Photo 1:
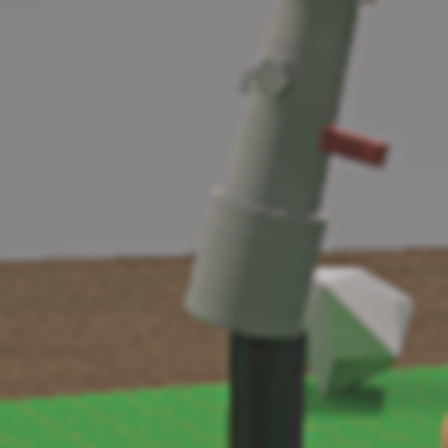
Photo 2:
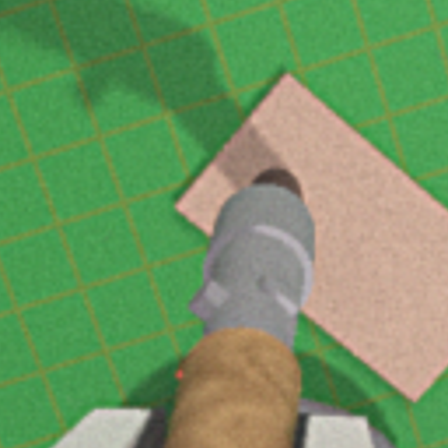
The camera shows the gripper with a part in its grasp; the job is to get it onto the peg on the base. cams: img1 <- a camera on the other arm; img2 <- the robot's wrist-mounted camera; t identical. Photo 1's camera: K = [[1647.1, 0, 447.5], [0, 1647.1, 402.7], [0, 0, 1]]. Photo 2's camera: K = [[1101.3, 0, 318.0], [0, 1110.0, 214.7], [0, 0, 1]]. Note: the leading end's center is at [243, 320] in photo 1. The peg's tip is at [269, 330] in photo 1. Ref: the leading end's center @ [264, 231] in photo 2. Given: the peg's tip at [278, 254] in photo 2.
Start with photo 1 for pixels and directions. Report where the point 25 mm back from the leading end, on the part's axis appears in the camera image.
[278, 171]
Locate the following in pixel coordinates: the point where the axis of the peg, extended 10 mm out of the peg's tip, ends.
[271, 270]
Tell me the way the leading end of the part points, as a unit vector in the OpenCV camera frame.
[-0.25, 0.94, 0.22]
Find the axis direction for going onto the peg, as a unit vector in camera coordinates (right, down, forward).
[-0.06, 0.97, 0.22]
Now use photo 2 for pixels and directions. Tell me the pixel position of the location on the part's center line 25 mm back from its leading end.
[255, 290]
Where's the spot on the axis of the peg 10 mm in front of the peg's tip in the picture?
[279, 267]
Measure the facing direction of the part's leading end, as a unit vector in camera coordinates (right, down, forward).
[0.02, -0.38, 0.93]
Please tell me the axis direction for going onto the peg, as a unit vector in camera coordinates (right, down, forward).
[-0.05, -0.20, 0.98]
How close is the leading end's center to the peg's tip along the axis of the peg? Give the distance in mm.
2.2 mm
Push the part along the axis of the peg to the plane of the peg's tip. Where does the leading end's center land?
[264, 229]
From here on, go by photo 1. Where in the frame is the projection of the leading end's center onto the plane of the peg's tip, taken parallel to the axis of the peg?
[242, 333]
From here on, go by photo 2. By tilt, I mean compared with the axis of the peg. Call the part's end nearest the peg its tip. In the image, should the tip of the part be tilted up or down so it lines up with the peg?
down
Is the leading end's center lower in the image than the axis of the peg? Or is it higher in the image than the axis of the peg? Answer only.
Higher
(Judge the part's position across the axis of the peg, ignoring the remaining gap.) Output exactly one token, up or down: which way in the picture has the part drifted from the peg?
up
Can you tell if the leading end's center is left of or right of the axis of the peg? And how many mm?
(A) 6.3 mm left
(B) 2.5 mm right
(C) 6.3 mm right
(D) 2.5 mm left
D
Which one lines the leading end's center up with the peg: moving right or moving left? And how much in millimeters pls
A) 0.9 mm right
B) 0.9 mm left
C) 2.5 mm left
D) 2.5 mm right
D
